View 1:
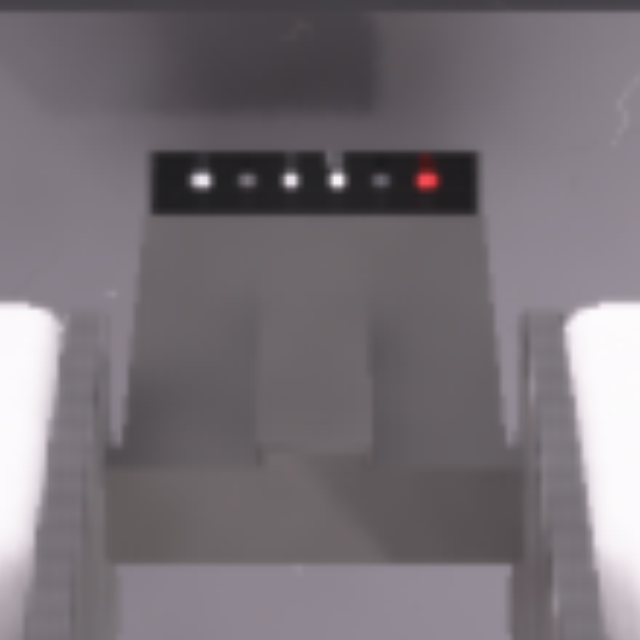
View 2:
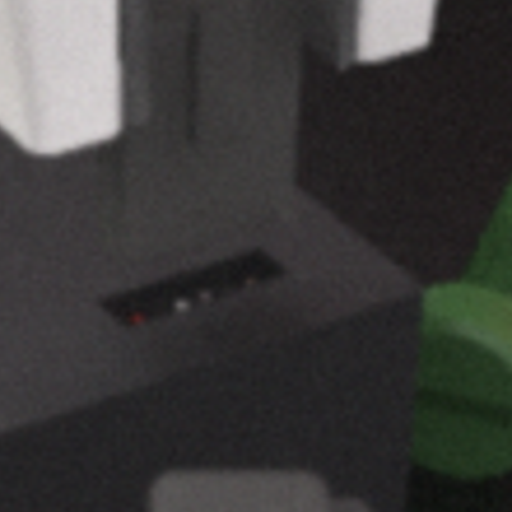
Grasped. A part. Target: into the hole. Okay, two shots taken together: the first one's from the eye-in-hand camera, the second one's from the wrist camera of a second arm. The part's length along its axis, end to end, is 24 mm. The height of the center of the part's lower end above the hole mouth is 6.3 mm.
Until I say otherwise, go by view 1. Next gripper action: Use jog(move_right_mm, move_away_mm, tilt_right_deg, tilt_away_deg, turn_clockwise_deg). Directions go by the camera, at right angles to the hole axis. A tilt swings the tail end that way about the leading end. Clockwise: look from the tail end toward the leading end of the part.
jog(0.0, 0.0, 0, 0, 0)
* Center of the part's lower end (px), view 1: (314, 252)
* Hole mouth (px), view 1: (314, 193)
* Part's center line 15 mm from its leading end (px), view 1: (314, 410)
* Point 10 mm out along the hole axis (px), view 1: (314, 289)
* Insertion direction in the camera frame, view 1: [0.00, -0.50, 0.87]
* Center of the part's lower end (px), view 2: (195, 229)
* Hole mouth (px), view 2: (194, 286)
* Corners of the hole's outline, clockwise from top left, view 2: (95, 300), (260, 247), (291, 273), (124, 328)
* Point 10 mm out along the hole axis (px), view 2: (196, 194)
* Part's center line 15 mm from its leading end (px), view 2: (198, 83)
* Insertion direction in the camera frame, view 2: [-0.01, 0.79, 0.61]
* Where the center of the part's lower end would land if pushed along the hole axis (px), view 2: (194, 286)
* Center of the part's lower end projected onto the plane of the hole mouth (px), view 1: (314, 193)
